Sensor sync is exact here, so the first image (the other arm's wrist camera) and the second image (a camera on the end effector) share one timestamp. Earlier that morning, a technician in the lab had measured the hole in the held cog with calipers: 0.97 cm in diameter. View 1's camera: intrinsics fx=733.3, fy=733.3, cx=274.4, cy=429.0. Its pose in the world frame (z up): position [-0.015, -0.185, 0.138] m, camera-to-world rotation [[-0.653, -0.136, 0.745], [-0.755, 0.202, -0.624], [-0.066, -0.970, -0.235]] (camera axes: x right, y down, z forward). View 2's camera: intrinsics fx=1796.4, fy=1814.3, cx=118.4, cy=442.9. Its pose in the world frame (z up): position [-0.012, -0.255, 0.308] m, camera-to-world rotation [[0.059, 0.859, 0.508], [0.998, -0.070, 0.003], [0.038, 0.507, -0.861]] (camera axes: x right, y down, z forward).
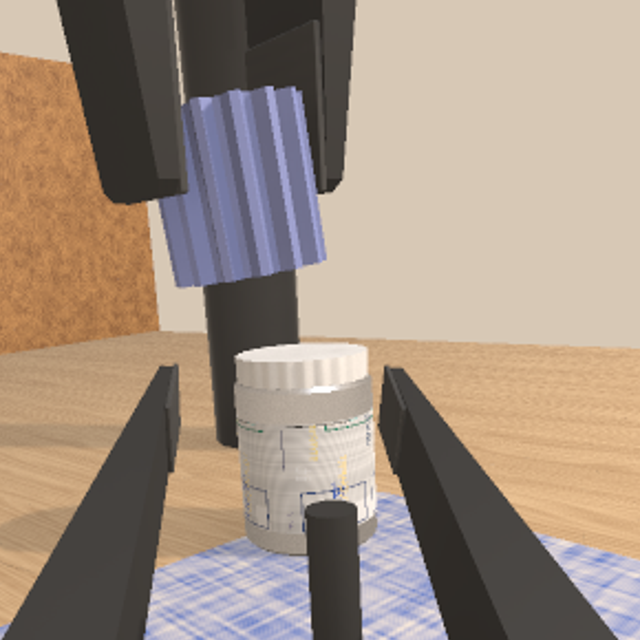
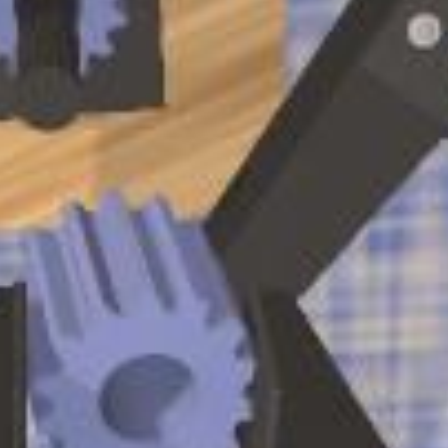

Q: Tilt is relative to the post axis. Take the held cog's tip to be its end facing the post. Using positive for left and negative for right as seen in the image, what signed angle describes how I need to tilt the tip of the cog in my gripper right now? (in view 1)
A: 6°

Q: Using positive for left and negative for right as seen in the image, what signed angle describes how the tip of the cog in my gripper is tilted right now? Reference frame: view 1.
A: -6°

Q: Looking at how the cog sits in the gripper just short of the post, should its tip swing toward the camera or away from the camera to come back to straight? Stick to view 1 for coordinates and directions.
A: Its tip should swing 2° toward the camera.

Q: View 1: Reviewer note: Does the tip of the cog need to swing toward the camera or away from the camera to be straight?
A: The tip needs to swing 2° toward the camera.

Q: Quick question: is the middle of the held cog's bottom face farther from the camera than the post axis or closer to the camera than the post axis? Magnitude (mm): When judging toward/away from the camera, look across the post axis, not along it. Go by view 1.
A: Farther, 1.7 mm

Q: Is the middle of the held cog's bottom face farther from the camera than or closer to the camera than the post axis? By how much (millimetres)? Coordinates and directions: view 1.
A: Farther, 1.7 mm

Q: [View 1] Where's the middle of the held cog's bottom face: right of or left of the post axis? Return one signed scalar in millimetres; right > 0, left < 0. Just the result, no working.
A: -9.9

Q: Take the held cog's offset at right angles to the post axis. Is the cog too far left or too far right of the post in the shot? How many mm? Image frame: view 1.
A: Left, 9.9 mm

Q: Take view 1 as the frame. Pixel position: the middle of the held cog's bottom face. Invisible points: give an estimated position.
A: (251, 273)

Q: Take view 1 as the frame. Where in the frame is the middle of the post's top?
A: (330, 508)

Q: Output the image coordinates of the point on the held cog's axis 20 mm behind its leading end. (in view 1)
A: (225, 129)

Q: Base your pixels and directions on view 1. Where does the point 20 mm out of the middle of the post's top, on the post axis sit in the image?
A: (324, 382)

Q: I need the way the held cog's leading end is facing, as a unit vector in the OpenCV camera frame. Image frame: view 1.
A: [0.18, 0.95, 0.27]

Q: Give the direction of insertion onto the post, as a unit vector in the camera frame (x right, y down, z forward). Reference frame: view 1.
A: [0.07, 0.97, 0.23]

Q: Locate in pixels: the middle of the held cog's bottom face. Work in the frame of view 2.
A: (114, 286)

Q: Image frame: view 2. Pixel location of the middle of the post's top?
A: (48, 99)

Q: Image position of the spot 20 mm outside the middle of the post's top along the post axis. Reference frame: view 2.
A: (49, 161)

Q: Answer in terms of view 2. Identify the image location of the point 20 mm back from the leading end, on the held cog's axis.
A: (144, 382)

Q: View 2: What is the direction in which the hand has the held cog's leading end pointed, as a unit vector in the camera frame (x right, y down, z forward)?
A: [-0.15, -0.54, 0.83]

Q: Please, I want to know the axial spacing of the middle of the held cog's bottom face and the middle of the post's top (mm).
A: 36.7 mm

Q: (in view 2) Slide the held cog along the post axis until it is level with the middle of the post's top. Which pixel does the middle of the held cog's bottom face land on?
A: (103, 157)

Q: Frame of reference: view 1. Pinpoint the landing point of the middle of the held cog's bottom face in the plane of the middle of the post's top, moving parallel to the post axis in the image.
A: (268, 508)

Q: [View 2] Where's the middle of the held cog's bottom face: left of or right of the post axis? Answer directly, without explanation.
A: Right

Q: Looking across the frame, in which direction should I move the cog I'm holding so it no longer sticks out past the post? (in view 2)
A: To the left.

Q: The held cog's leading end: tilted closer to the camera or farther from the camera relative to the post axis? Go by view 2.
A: Closer
